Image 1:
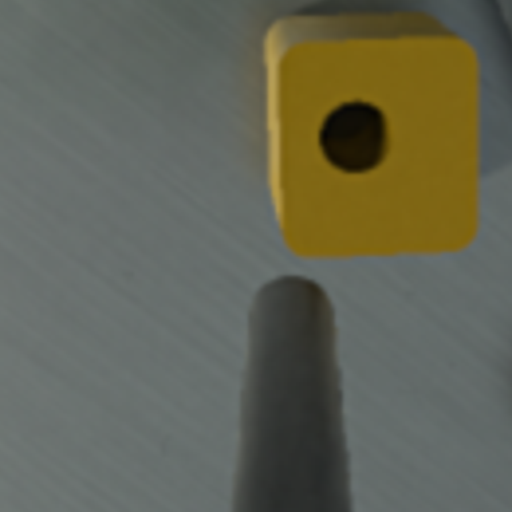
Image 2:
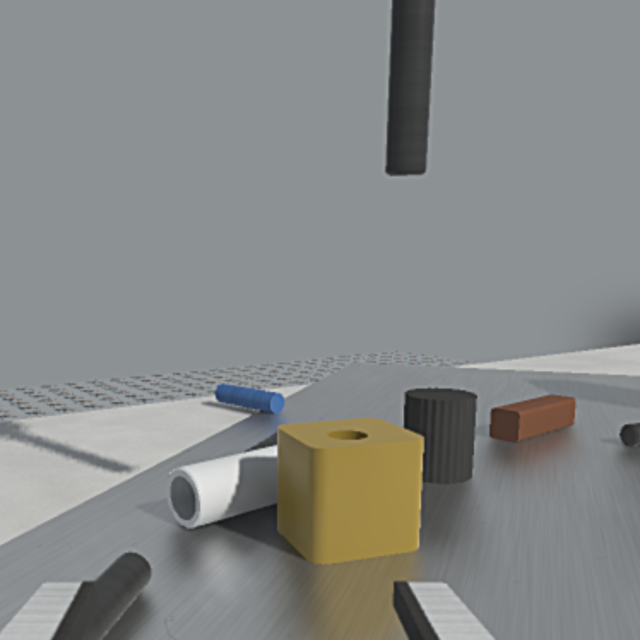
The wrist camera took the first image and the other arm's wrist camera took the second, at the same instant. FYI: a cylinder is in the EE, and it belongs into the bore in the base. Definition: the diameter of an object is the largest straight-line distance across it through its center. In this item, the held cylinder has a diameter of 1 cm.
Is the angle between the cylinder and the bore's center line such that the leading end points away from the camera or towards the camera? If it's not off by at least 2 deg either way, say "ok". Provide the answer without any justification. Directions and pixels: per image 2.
away

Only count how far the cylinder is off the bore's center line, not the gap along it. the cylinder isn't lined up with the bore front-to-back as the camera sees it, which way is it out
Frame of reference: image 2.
forward, toward the camera

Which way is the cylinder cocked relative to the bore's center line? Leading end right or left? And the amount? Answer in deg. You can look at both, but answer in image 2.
0 deg

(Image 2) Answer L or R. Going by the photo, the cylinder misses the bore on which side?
R

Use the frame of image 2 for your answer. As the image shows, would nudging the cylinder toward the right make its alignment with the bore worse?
Yes

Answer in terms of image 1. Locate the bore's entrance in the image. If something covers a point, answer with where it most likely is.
[356, 137]

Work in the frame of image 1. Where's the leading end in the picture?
[291, 315]

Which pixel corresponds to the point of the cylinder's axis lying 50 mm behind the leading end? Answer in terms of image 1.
[291, 475]

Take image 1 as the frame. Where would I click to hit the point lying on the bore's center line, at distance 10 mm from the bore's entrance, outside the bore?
[363, 150]

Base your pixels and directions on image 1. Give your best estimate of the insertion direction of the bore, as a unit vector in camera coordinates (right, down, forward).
[-0.07, -0.20, 0.98]

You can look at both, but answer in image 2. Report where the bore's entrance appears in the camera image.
[347, 435]

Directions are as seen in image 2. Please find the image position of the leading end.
[405, 175]

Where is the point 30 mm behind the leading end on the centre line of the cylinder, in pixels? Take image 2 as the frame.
[411, 41]

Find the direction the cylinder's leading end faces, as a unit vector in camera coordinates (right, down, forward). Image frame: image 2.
[0.01, 0.96, 0.27]

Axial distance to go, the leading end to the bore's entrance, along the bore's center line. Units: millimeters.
69.2 mm

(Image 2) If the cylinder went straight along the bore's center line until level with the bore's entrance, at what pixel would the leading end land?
[395, 445]

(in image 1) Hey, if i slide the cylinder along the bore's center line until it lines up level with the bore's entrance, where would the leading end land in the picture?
[261, 183]
